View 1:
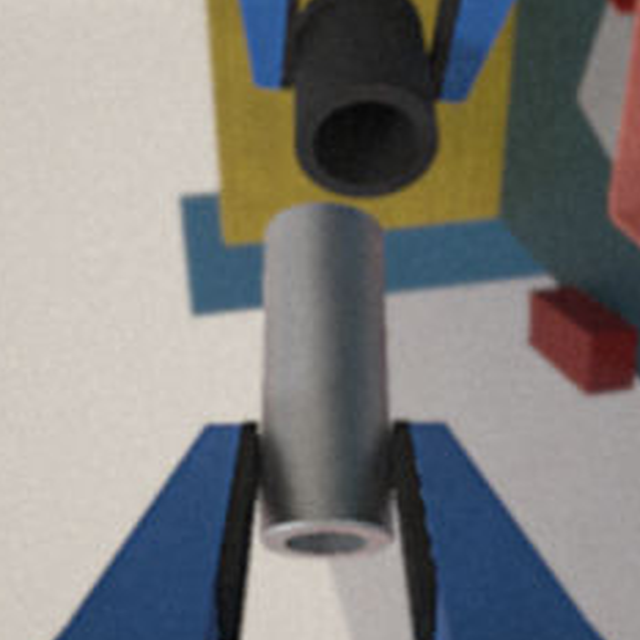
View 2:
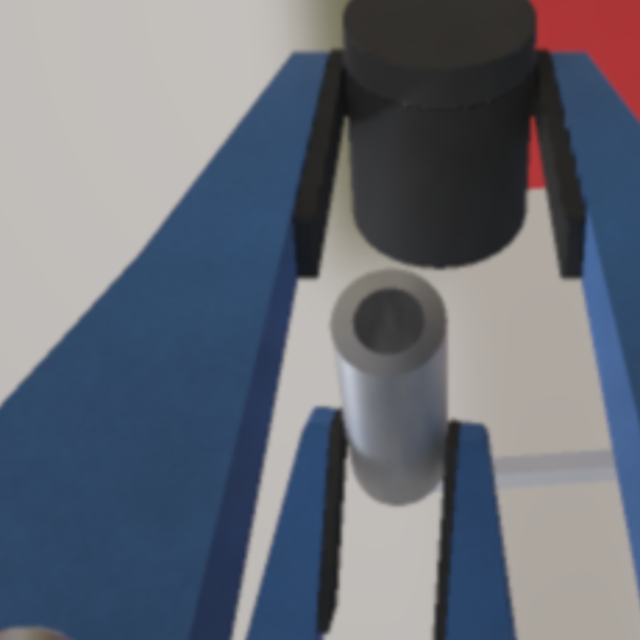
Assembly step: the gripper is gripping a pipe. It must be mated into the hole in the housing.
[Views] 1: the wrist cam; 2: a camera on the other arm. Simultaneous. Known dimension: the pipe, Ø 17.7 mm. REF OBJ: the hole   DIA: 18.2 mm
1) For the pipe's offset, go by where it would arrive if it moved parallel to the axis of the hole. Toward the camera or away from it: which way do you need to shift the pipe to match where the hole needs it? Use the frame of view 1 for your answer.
Away
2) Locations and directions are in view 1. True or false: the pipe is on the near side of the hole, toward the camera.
True
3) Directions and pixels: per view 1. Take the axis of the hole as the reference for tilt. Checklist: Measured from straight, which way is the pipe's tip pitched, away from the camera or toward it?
The tip is pitched 12° toward the camera.
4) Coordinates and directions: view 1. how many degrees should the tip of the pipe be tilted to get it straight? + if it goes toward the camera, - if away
-12°
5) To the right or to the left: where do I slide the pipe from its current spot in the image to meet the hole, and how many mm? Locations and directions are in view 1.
To the right, 7.5 mm
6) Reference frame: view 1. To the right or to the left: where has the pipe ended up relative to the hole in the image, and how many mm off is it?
To the left, 7.5 mm
